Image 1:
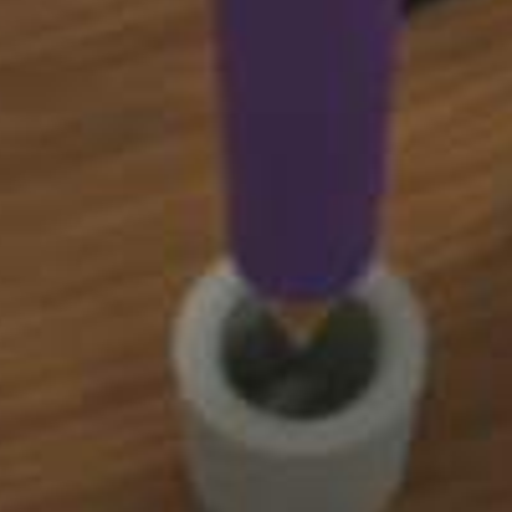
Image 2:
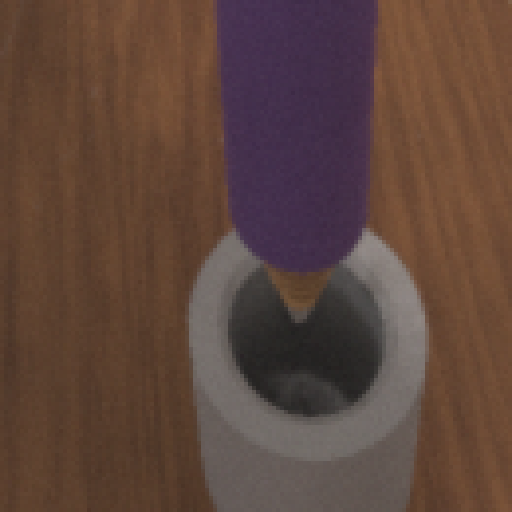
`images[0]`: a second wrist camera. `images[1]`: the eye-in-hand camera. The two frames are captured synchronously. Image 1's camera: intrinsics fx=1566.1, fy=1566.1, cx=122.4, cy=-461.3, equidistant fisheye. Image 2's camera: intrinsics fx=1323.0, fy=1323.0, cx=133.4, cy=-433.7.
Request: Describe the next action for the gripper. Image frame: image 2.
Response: It's lined up and straight, so slide it straight in.
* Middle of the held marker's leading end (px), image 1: (299, 343)
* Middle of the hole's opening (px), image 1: (300, 342)
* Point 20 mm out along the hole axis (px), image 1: (302, 273)
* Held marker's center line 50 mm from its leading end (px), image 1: (304, 144)
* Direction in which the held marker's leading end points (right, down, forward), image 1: [0.08, 0.80, 0.59]
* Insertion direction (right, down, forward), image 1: [0.08, 0.81, 0.59]
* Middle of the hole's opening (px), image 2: (306, 325)
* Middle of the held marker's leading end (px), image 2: (299, 316)
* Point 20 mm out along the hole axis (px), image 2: (306, 252)
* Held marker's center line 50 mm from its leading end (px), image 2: (296, 107)
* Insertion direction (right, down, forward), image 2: [0.08, 0.80, 0.59]
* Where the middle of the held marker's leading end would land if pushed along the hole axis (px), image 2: (299, 322)
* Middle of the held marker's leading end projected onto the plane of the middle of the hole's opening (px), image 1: (299, 348)
